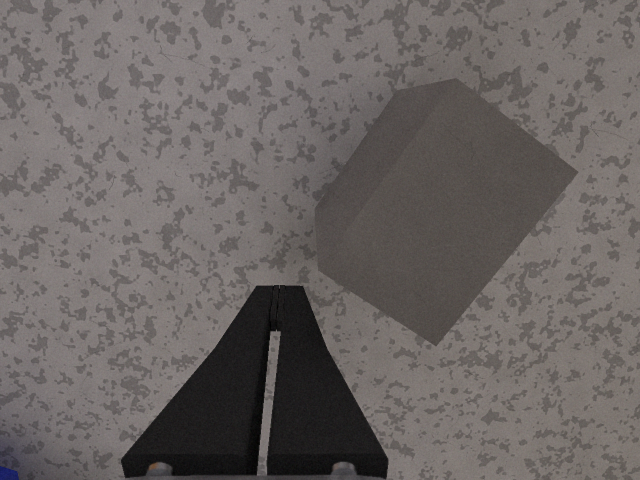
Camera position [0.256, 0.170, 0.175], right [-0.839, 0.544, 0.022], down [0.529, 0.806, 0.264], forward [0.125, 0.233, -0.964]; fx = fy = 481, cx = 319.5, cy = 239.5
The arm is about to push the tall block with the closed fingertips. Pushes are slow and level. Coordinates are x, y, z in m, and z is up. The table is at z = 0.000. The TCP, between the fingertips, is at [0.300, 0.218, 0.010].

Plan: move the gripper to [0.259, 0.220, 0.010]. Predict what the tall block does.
It slides, and turns counterclockwise by about 25° (seen from above).
